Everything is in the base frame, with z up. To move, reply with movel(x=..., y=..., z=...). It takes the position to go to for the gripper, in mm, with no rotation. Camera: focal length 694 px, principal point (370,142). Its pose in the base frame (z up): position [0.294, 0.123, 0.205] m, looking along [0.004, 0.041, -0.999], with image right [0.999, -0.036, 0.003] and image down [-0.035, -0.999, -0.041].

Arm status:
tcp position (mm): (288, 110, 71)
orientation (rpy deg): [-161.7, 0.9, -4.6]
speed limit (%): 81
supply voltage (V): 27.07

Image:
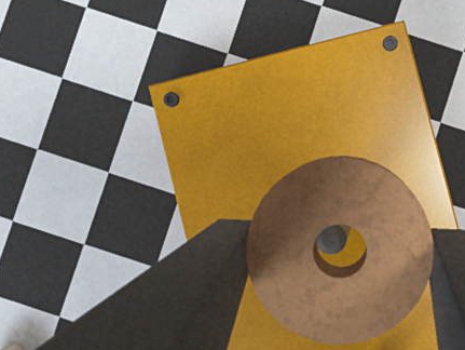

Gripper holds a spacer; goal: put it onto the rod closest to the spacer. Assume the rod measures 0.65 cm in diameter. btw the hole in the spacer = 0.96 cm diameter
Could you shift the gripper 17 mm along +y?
movel(x=288, y=127, z=71)
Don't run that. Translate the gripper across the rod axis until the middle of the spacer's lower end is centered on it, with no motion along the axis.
movel(x=285, y=110, z=71)
